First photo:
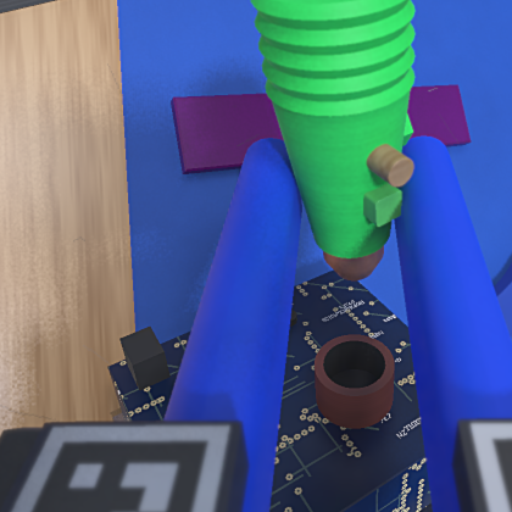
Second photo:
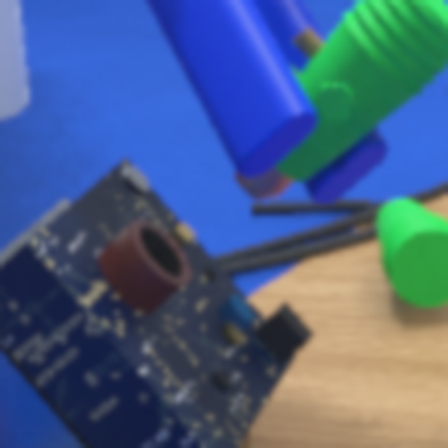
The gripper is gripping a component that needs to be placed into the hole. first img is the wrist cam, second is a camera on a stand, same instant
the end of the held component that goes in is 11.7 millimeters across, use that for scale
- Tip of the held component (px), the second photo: (247, 187)
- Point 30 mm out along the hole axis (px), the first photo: (353, 250)
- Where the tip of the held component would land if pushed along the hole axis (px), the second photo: (164, 259)

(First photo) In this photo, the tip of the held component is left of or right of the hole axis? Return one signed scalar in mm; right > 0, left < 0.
0.2
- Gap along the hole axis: 24.4 mm
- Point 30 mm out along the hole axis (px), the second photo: (262, 163)
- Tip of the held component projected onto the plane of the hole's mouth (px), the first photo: (355, 355)

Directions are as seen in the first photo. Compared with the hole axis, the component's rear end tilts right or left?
Left

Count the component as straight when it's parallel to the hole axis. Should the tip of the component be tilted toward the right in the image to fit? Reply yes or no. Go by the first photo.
no

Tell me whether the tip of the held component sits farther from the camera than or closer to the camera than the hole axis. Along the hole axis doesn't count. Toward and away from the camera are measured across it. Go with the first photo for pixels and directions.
Farther

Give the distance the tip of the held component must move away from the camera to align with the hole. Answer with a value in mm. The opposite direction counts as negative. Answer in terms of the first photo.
-2.2
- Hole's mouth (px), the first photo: (354, 363)

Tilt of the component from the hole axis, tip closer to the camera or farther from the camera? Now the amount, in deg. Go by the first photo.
Farther, 6.0°

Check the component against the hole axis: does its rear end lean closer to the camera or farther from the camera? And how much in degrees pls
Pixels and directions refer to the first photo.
Closer, 6.0°
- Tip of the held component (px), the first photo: (354, 266)
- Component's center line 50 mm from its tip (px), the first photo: (334, 16)
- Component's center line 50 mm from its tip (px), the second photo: (417, 20)
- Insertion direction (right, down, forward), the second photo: [-0.73, 0.65, 0.23]
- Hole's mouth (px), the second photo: (161, 251)

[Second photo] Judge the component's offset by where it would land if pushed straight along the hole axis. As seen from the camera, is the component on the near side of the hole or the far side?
near

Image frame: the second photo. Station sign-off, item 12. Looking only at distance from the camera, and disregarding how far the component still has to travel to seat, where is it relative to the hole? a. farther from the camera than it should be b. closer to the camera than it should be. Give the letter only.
b
